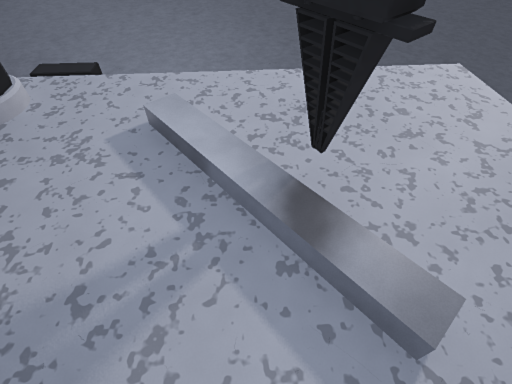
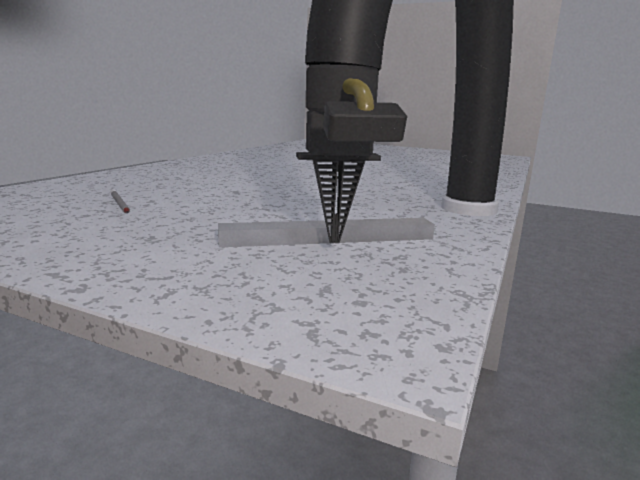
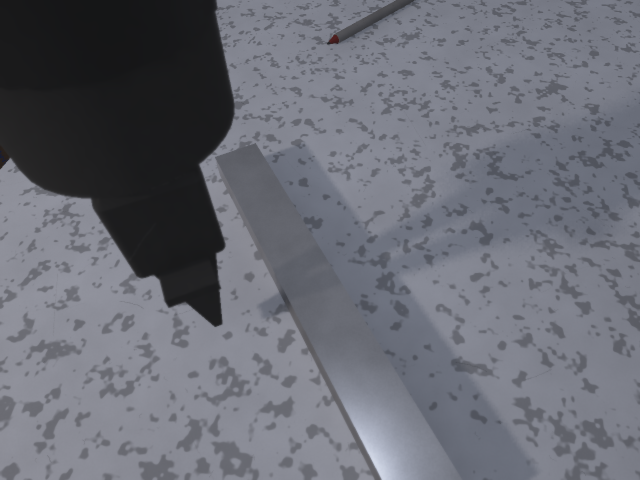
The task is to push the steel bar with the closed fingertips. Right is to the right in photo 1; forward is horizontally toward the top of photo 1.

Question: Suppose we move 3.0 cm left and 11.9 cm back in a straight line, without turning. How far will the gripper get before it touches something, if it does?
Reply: About 4.8 cm
